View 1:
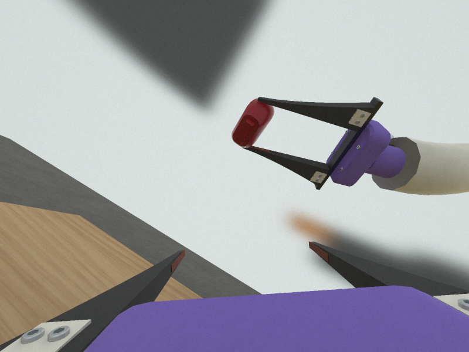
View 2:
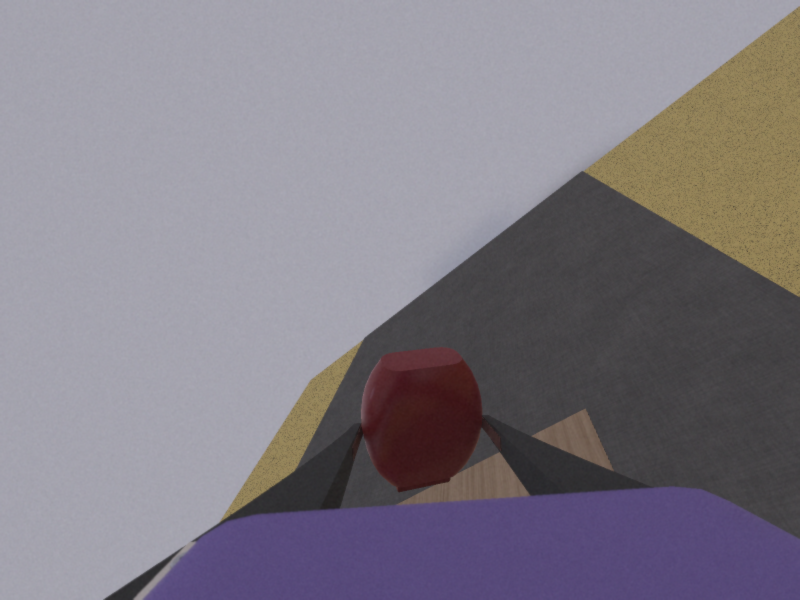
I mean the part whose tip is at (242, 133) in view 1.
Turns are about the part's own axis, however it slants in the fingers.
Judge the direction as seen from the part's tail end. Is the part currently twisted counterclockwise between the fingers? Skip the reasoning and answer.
Yes

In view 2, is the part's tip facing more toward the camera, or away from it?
Away

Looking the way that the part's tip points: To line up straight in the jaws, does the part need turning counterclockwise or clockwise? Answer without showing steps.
Clockwise
